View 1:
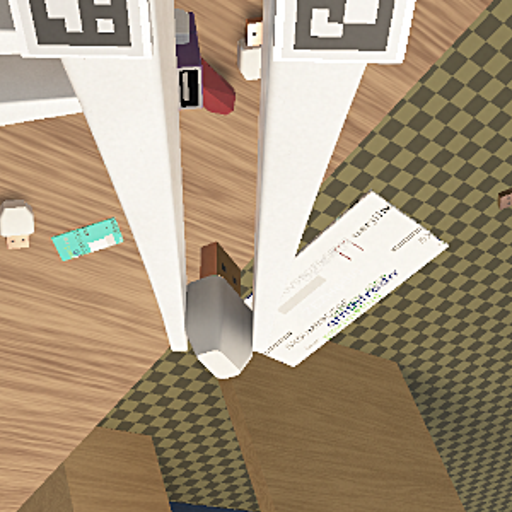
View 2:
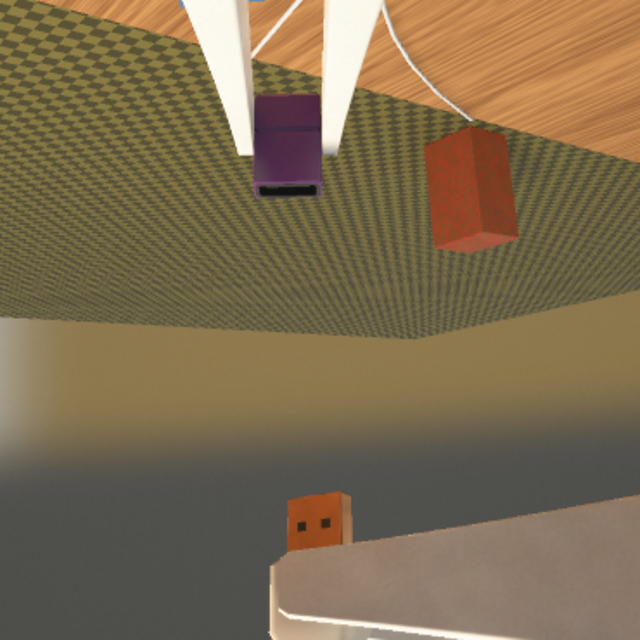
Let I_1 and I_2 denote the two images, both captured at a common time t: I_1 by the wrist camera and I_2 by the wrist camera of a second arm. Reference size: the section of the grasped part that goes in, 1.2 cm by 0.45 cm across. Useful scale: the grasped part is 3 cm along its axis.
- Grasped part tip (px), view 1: [221, 258]
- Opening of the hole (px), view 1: [189, 88]
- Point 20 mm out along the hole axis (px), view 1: [196, 139]
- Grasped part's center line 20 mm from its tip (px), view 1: [219, 327]
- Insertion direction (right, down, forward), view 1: [-0.13, -0.86, 0.49]
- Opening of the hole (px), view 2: [287, 190]
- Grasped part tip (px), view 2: [319, 497]
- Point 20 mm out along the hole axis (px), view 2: [287, 274]
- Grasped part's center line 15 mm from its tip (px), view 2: [319, 578]
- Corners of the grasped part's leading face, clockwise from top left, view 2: [287, 499], [340, 490], [351, 496], [298, 504]
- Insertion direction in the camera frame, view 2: [0.00, -0.91, 0.41]
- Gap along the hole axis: 66 mm
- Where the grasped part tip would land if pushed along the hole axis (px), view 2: [315, 193]
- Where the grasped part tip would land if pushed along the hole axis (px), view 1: [193, 69]

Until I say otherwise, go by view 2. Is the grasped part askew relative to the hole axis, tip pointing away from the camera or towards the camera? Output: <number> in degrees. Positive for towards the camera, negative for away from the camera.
-7

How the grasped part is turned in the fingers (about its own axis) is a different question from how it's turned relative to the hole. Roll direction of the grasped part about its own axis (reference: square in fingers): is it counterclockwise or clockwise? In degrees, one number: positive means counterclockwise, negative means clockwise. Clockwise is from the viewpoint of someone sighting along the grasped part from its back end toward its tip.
29

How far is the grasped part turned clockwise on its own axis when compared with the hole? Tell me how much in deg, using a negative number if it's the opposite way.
-29

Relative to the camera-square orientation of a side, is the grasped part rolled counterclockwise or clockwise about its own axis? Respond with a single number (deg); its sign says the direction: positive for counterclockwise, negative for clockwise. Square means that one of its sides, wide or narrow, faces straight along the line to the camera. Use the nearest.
30

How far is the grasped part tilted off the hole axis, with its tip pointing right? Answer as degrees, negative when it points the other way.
0

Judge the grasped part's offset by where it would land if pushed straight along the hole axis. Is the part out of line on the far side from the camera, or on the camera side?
On the far side from the camera, 1 mm.

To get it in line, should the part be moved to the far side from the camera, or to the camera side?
To the camera side, 1 mm.
